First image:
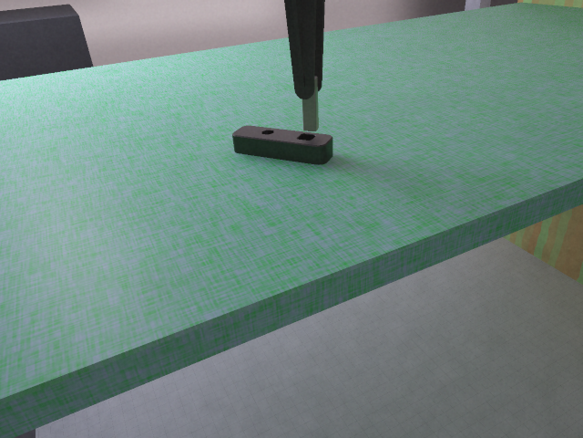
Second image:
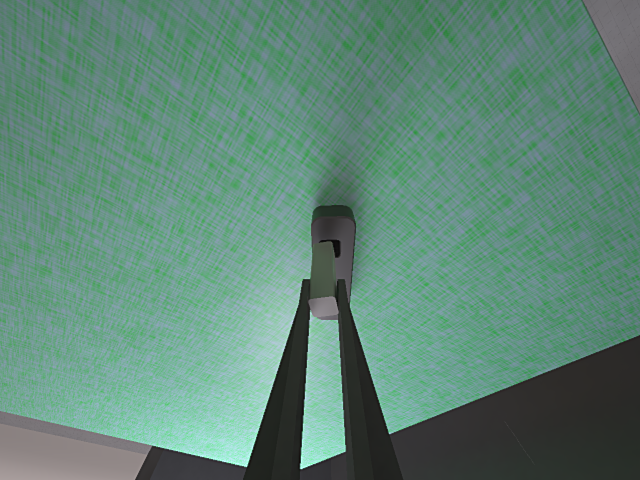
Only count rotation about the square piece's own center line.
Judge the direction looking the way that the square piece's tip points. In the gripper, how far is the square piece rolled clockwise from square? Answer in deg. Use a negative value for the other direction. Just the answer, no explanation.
-10

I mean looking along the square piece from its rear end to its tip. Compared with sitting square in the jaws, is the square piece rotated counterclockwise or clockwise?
counterclockwise

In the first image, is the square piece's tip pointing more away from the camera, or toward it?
away
